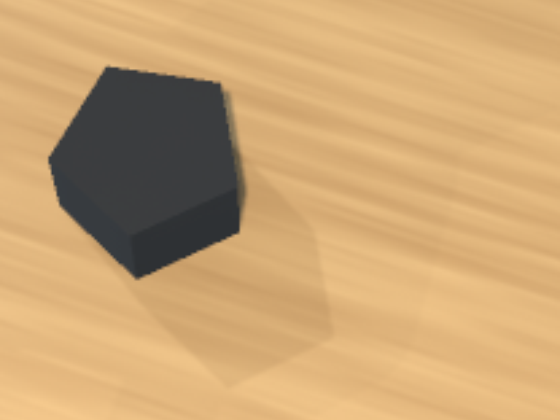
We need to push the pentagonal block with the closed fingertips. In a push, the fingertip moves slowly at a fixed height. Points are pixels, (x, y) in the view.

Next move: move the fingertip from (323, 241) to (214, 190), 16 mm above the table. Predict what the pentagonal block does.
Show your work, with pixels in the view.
In the view, it goes mostly left.
The center of mass is at (151, 169). Projected to the push's height, it's at (150, 159).
The push's line passes through the center of mass.
Pushing left, through the center of mass, slides it with almost no turn.
Answer: It slides along with almost no turn.
